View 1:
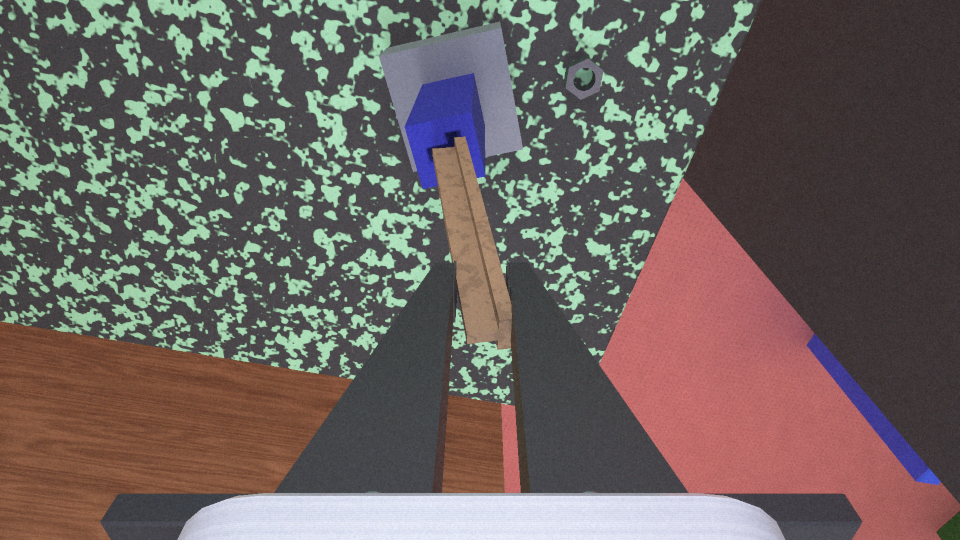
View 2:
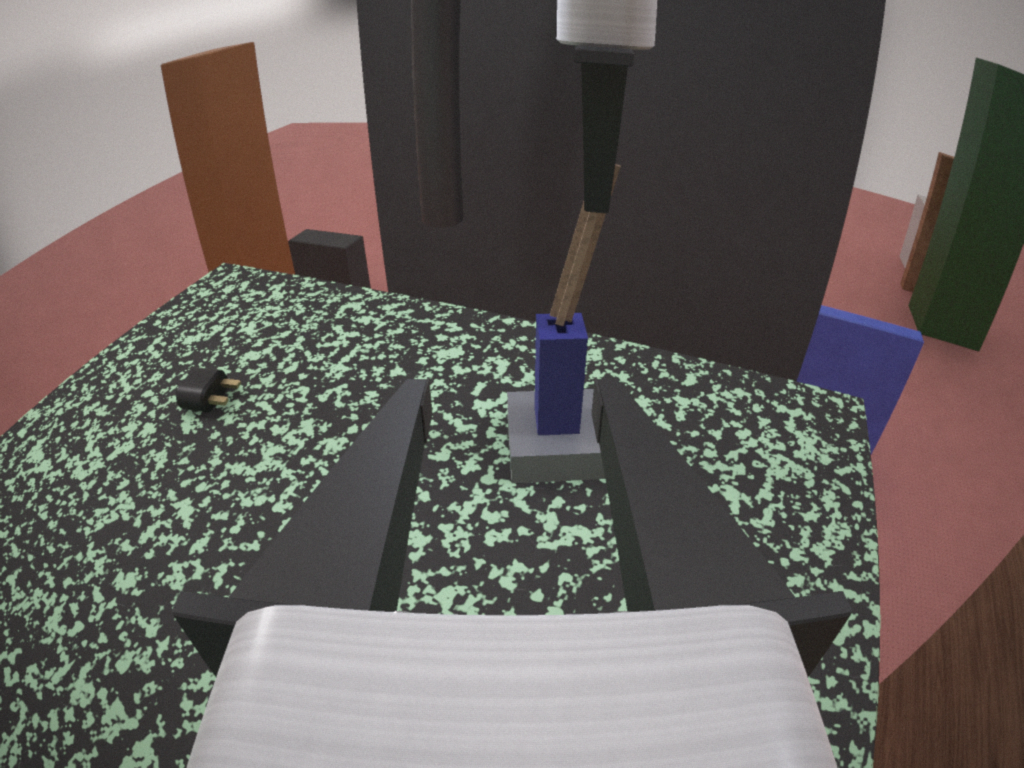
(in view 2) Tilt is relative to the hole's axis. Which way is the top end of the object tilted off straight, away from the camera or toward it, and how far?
Away from the camera, 9 degrees
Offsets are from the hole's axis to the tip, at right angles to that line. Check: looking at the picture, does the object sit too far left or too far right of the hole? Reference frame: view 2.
Too far left
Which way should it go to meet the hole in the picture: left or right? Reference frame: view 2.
Right
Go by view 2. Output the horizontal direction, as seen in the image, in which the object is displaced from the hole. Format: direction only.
left
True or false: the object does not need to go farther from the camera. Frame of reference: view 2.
True
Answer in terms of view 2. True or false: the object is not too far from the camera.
False
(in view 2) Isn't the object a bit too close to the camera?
No
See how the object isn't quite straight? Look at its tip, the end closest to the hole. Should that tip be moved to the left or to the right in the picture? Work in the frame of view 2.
Right
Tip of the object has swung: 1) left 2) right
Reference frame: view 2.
1
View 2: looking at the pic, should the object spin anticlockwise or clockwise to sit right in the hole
anticlockwise
